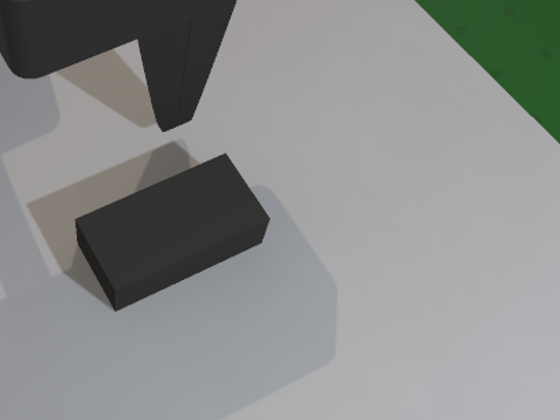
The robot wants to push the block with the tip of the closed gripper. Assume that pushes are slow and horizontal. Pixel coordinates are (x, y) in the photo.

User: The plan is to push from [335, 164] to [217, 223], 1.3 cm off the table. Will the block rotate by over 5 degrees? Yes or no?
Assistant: Yes

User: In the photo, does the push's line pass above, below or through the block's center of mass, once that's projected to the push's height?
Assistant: Below it

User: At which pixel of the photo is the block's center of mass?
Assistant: [171, 231]

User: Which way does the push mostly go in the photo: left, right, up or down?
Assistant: left
